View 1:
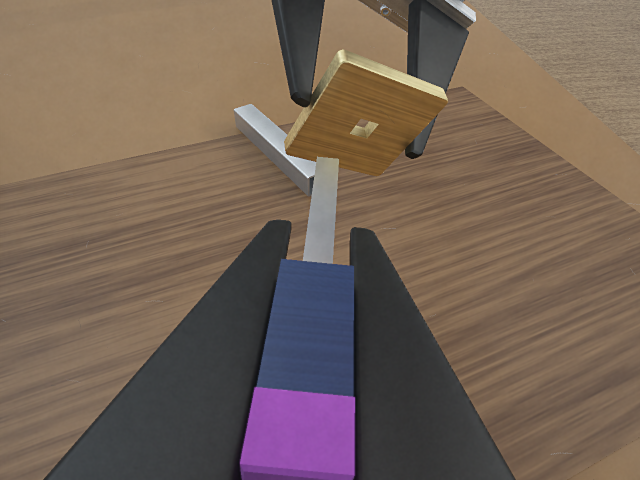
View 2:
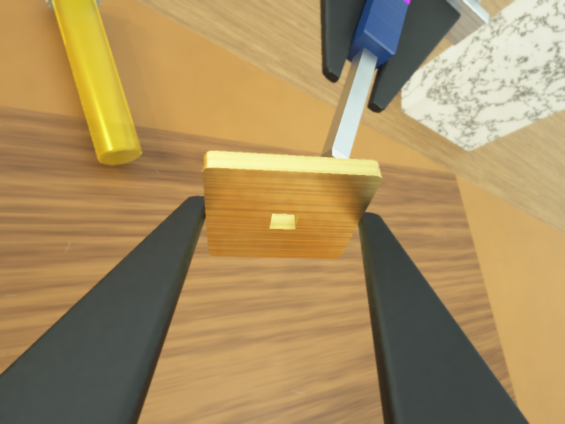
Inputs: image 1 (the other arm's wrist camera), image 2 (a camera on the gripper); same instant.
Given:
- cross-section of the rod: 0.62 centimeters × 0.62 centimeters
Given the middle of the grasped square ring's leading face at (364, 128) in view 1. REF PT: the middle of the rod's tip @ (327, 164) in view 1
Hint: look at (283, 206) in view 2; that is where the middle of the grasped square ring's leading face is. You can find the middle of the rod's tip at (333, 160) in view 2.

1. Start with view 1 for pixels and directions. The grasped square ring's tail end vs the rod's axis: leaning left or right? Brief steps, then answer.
Leading end at (364, 128)
10 mm back along its center line: (358, 107)
If it were straight, that would be at (363, 115)
The difference has a component of 5.8 px left
At about 2.93 px/mm, that's 5.8 / 2.93 = 2.0 mm
Its tail end leans asin(2.0 / 10) = 12° that way, so its leading end points right
So: left
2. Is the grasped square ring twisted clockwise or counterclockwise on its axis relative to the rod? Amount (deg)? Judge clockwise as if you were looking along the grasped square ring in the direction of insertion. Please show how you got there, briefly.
Across its leading end, its midline runs from (309, 112) to (411, 143)
Matched to the rod, that would run from (303, 131) to (422, 126)
So it's rolled about 23° counterclockwise
So: 23 degrees counterclockwise
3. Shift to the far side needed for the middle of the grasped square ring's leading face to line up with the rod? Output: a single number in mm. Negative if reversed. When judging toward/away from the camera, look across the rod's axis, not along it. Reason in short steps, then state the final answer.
View 1: leading end at (364, 128), rod at (327, 164)
View 2: leading end at (283, 206), rod at (333, 160)
Let g be the gap along the axis, d the offset away from view 1's camera, and s the offset to the right in view 1
s ≈ 10.9 mm
In view 1 it looks 12.7 mm out along the axis: 0.52 g - 0.85 d + 0.07 s = 12.7
In view 2 it looks 15.4 mm out along the axis: 0.83 g + 0.48 d - 0.29 s = 15.4
Solving: g = 22.5 mm, d = -0.3 mm
So: +0.3
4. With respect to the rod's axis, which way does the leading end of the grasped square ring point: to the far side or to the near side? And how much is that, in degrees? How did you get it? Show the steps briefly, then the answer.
Leading end at (364, 128)
10 mm back along its center line: (358, 107)
If it were straight, that would be at (363, 115)
The difference has a component of 9.0 px to the near side
At about 2.79 px/mm, that's 9.0 / 2.79 = 3.2 mm
Its tail end leans asin(3.2 / 10) = 19° that way, so its leading end points to the far side
So: 19 degrees to the far side
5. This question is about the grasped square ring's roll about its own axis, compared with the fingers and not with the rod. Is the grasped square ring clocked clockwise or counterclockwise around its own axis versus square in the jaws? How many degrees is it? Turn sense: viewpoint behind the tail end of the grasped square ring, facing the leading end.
4 degrees clockwise
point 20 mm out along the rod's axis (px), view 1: (330, 132)
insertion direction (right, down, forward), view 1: [-0.07, 0.66, -0.75]
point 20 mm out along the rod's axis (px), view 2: (315, 217)
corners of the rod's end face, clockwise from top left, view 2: (325, 159), (332, 155), (341, 161), (334, 165)
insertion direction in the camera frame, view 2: [0.31, -0.86, 0.41]
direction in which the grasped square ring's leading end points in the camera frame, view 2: [-0.04, -0.82, 0.56]
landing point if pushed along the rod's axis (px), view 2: (306, 140)
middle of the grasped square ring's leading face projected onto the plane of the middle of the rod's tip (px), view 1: (365, 165)
